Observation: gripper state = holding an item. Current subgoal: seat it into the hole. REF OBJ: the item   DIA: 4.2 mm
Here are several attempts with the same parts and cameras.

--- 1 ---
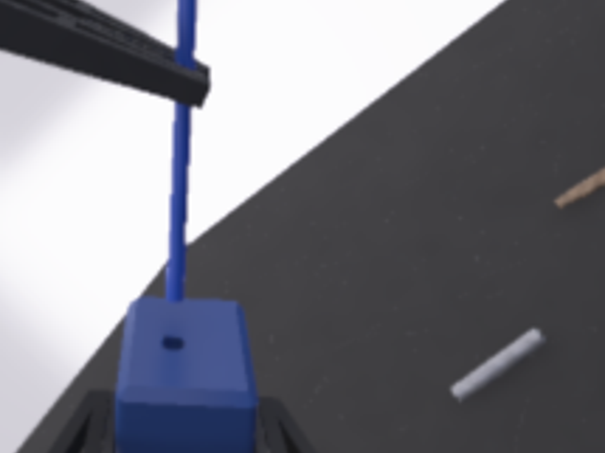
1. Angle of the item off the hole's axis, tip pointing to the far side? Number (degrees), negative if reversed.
0.0

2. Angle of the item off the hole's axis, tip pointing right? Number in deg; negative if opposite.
0.0

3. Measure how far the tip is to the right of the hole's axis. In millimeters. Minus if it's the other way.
0
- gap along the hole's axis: 4 mm

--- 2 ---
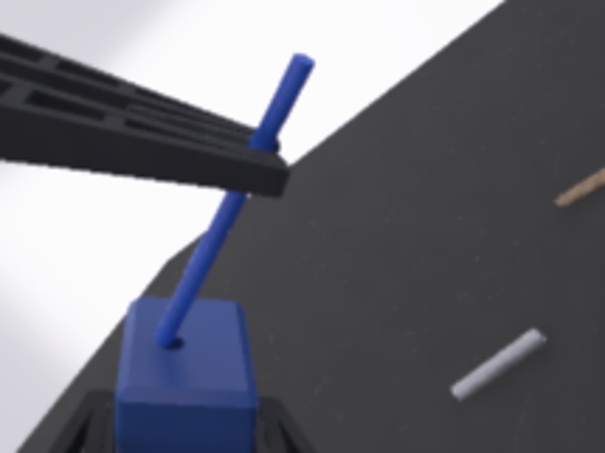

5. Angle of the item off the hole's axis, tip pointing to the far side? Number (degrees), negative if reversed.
12.8

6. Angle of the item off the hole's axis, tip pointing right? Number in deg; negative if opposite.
-17.8

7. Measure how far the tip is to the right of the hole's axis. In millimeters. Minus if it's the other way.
-2
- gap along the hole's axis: 1 mm

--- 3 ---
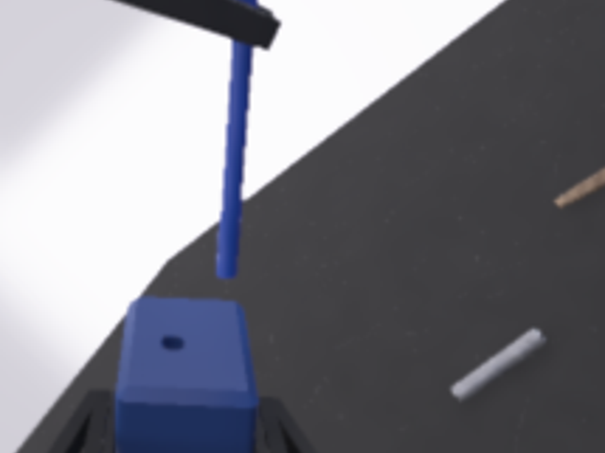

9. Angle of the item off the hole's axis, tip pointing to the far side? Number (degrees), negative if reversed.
1.0

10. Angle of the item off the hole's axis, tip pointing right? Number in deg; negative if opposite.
0.1

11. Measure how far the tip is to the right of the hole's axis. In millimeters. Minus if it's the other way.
10
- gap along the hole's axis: 18 mm

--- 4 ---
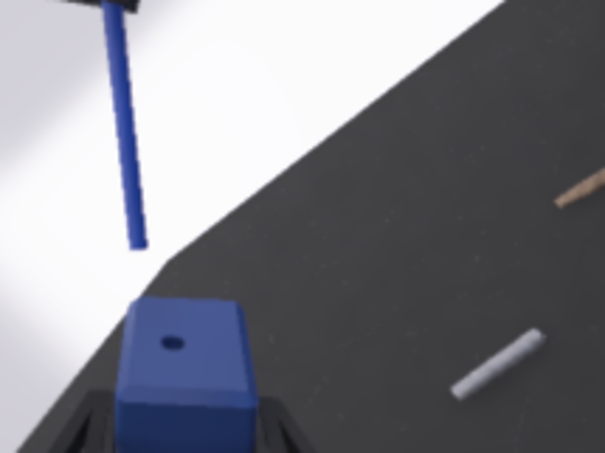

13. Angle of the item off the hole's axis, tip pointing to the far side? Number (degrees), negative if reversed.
-14.6

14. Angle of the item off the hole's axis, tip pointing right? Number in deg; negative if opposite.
7.7

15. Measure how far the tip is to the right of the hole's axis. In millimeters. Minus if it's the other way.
-8
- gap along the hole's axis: 23 mm

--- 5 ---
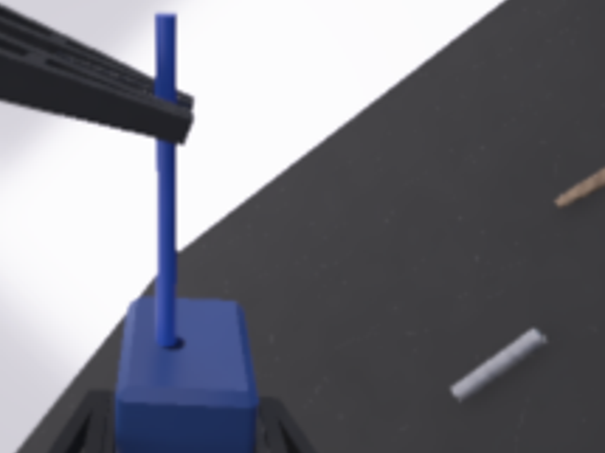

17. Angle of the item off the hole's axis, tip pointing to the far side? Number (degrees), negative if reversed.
-0.6

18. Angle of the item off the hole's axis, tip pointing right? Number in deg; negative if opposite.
2.0

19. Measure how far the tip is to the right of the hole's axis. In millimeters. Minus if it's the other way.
-1
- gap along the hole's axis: 0 mm

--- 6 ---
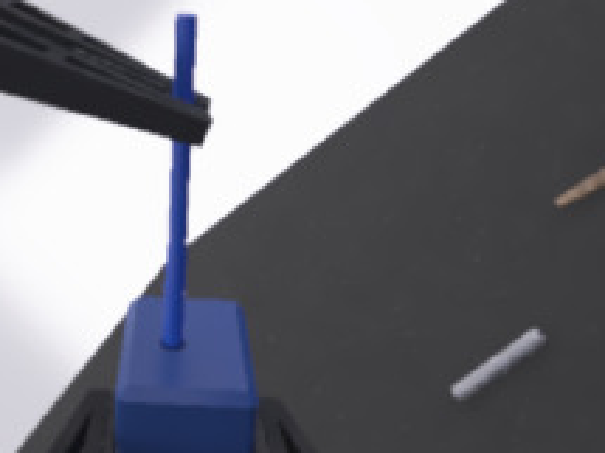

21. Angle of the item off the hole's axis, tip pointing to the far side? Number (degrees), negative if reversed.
0.0

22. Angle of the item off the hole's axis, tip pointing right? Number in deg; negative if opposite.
0.0

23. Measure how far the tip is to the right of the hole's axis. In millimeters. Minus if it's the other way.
0
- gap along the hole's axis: 0 mm

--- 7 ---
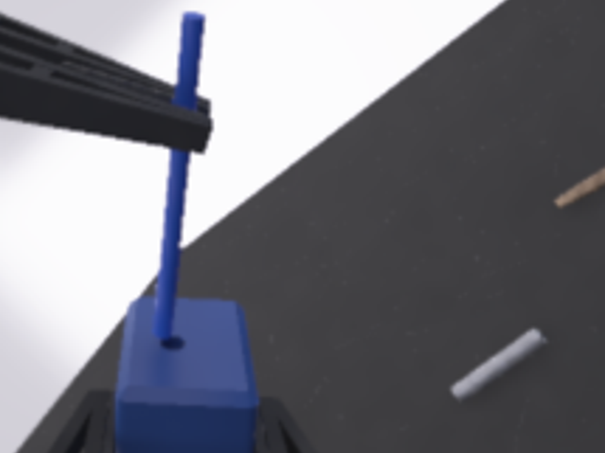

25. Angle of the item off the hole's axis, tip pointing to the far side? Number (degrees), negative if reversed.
8.0

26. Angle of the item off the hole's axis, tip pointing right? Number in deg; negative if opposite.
-2.8

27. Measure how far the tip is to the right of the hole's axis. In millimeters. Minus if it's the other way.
-2
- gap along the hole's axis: 2 mm

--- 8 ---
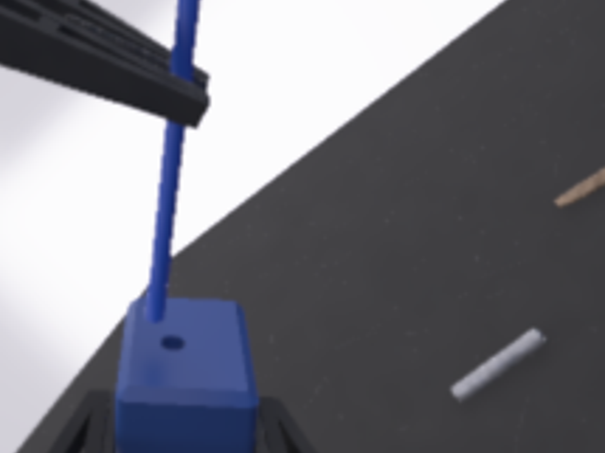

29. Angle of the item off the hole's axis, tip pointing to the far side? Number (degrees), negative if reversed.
4.8

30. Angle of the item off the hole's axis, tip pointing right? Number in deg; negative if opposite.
-3.7

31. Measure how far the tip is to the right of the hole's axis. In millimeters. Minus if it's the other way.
-4
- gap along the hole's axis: 6 mm
